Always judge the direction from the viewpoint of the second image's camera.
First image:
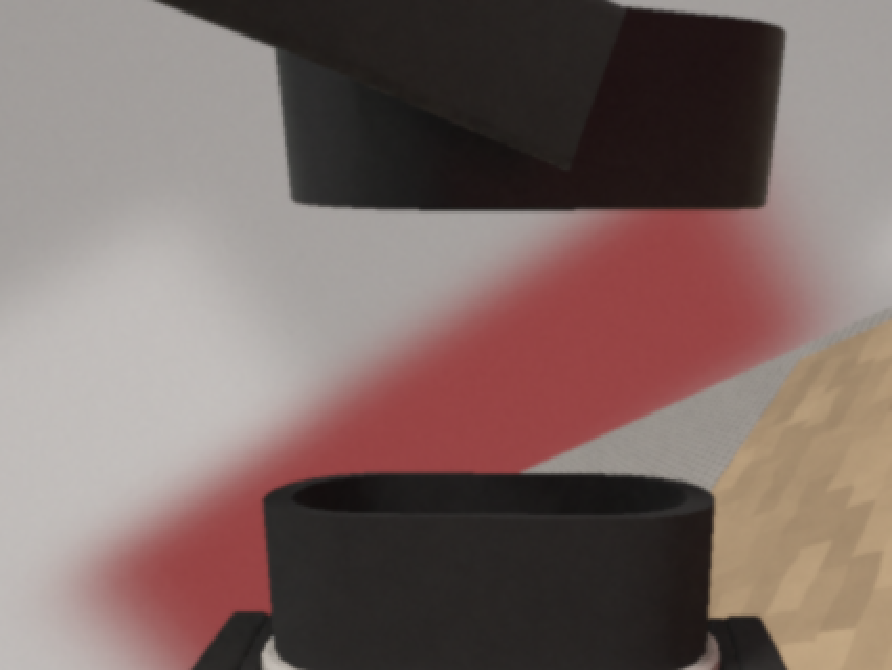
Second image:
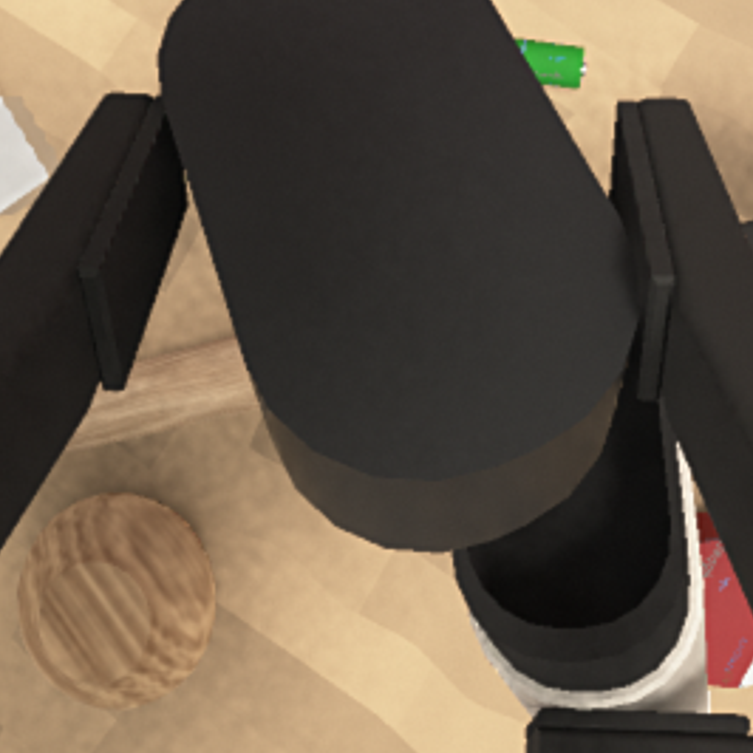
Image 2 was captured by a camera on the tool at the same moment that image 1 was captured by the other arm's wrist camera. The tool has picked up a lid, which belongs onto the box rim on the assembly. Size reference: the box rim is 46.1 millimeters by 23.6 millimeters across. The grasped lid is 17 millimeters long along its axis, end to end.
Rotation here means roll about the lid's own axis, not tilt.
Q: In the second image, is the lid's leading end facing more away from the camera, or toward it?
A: Away
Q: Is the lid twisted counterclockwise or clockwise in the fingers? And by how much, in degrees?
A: Counterclockwise, 24°
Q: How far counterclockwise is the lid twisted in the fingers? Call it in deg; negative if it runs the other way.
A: 24
